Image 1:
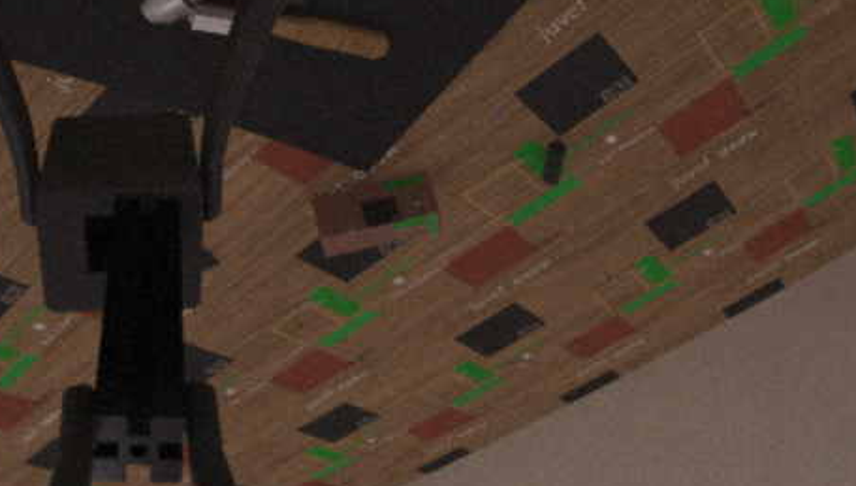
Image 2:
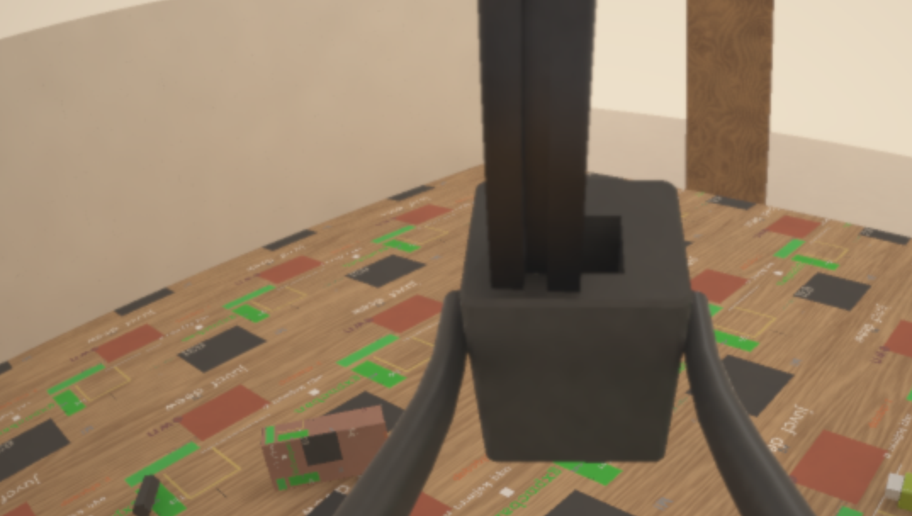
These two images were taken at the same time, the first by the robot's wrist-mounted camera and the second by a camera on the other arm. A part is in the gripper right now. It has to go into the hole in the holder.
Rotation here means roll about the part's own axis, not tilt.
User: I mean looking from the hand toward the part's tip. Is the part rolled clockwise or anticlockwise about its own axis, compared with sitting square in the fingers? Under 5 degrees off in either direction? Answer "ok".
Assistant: ok
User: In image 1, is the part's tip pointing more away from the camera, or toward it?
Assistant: Away
